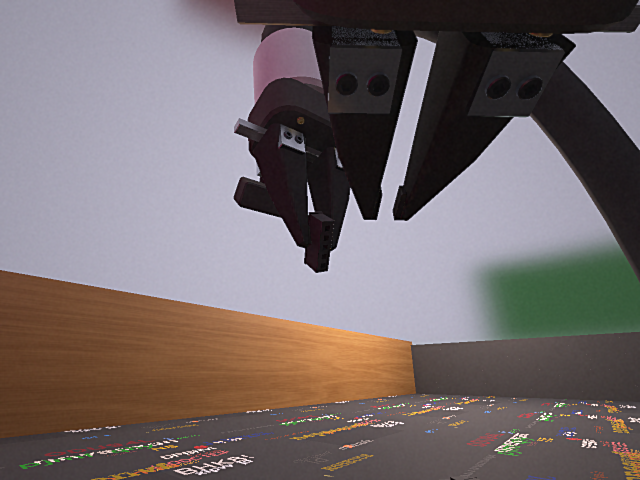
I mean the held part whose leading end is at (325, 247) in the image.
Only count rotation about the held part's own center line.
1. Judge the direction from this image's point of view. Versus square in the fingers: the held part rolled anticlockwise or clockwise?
anticlockwise
